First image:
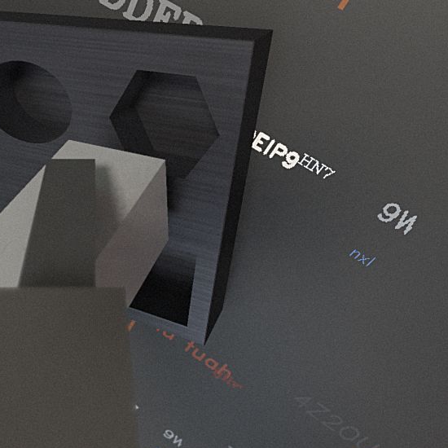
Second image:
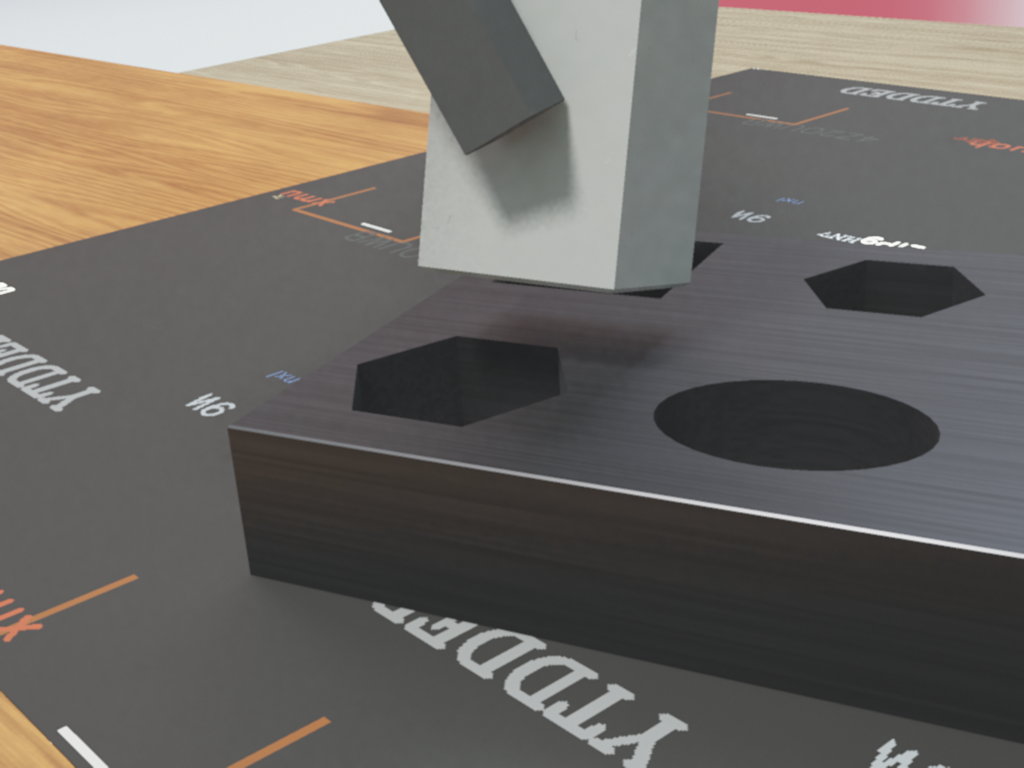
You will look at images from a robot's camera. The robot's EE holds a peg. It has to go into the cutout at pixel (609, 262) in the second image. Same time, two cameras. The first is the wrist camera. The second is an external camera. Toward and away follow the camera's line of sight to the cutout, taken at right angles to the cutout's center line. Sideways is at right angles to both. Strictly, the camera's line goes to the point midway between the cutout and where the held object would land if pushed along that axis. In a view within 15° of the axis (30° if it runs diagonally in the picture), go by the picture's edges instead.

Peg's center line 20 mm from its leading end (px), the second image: [568, 164]
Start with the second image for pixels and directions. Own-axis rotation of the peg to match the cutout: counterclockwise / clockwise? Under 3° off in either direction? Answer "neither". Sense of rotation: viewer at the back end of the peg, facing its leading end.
neither
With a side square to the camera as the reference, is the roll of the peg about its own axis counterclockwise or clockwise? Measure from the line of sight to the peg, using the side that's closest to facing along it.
Clockwise
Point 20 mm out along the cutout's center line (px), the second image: [605, 167]
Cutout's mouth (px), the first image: [149, 279]
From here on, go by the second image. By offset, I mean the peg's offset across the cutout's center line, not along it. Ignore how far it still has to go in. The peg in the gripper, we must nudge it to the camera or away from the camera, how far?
Away from the camera, 43.4 mm.
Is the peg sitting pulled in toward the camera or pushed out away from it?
Pulled in toward the camera, 43.4 mm.
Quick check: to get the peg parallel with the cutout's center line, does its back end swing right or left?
Left
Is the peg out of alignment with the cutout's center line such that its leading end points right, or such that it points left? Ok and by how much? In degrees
8° left
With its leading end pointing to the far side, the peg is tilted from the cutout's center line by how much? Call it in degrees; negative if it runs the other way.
-15
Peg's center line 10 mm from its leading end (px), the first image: [108, 207]
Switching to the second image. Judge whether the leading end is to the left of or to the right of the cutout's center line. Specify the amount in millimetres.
10.0 mm left
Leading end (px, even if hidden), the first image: [121, 189]
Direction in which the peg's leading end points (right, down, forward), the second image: [-0.08, 0.99, 0.15]
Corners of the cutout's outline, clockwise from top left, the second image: [490, 282], [566, 230], [723, 243], [660, 298]
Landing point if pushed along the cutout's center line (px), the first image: [134, 178]
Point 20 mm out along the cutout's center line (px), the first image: [129, 305]
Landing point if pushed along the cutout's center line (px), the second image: [561, 339]
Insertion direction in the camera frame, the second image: [0.07, 0.92, 0.38]
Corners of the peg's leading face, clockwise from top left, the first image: [72, 140], [164, 160], [167, 236], [86, 213]
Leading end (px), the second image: [558, 278]
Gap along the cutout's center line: 11.5 mm
